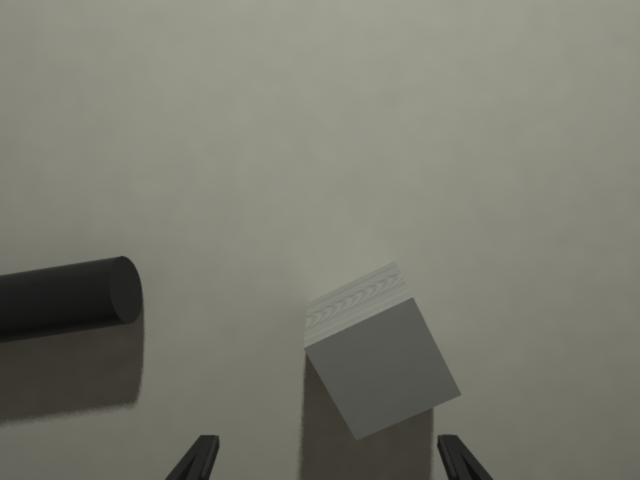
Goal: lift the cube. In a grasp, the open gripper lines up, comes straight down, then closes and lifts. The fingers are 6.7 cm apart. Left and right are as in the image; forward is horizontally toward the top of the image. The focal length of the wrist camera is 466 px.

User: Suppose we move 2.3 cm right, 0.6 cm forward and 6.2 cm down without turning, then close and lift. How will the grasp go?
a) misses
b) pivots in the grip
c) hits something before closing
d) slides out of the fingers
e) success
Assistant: e
